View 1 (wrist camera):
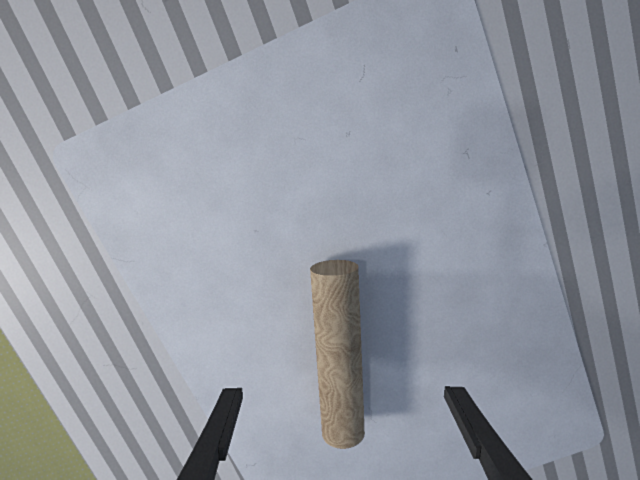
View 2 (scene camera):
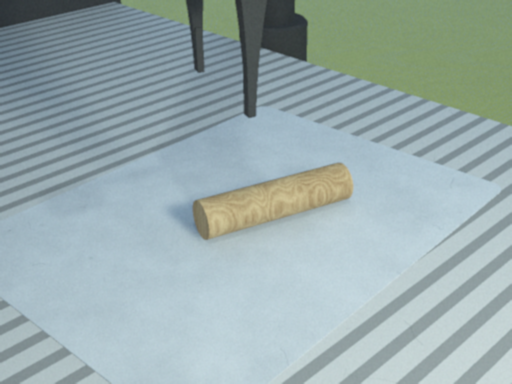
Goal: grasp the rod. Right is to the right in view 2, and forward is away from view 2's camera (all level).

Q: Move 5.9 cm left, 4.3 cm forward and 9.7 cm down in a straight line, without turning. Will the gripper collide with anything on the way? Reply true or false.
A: false
